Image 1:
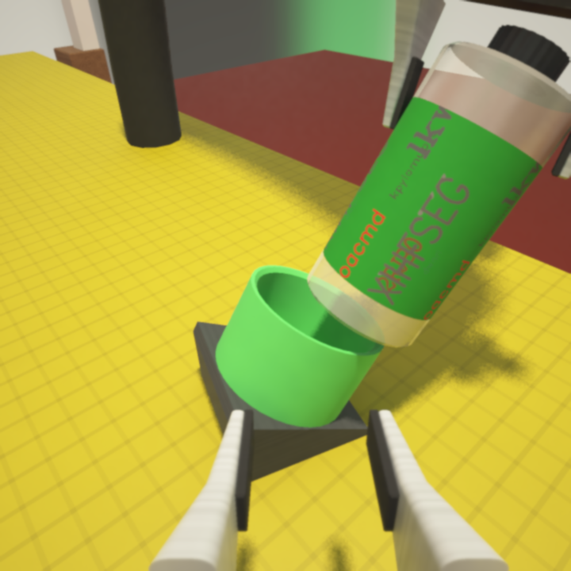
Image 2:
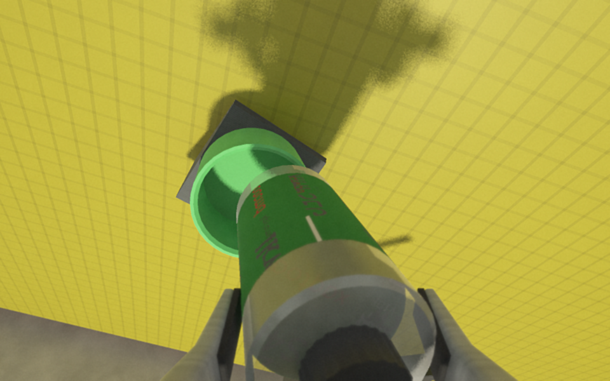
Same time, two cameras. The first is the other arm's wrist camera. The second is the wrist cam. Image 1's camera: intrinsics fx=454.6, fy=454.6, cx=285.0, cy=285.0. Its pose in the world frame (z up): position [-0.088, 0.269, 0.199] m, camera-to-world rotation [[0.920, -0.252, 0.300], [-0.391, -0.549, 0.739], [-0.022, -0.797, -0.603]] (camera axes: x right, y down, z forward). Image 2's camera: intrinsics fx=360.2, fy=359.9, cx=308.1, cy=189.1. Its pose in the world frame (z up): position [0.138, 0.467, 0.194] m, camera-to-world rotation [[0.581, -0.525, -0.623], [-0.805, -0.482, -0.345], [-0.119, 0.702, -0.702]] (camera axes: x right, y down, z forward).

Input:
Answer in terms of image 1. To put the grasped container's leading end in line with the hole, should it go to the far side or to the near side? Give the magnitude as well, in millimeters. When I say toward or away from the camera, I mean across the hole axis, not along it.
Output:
Far side, 4.5 mm
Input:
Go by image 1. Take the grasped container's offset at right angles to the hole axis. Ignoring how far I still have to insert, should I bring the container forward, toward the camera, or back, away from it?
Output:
I should bring it back.
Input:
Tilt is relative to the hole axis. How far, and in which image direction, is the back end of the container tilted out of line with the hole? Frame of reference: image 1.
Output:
2° to the right
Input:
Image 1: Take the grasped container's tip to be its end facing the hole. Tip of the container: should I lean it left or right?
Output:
Right.
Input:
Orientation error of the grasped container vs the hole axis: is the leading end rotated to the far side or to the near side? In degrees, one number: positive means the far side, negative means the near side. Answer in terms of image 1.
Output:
-1
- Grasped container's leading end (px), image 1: x=358, y=309
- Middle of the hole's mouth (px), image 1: x=319, y=306
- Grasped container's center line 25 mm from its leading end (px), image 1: x=388, y=264
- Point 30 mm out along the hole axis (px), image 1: x=349, y=252
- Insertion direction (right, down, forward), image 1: [-0.43, 0.82, 0.38]
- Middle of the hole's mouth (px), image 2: x=255, y=204
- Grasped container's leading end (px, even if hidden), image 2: x=287, y=212
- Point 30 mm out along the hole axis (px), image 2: x=258, y=229
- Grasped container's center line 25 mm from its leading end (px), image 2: x=295, y=232
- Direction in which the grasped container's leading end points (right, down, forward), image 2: [-0.21, -0.33, 0.92]
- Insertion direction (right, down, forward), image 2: [-0.18, -0.35, 0.92]
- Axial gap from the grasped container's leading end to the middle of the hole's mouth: 10.2 mm
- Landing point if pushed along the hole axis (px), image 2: x=285, y=205
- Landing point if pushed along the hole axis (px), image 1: x=347, y=327
